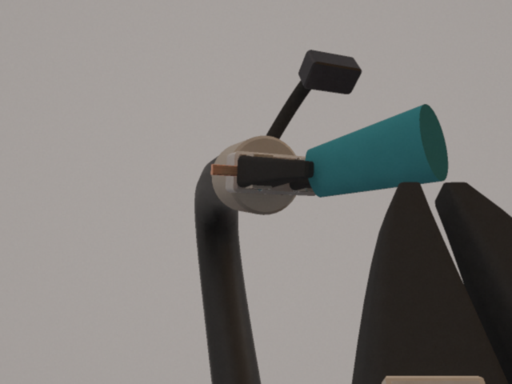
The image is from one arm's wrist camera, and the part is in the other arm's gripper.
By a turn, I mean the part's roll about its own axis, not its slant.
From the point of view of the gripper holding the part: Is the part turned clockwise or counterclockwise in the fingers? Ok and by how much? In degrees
Clockwise, 15°
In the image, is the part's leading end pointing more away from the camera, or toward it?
Toward
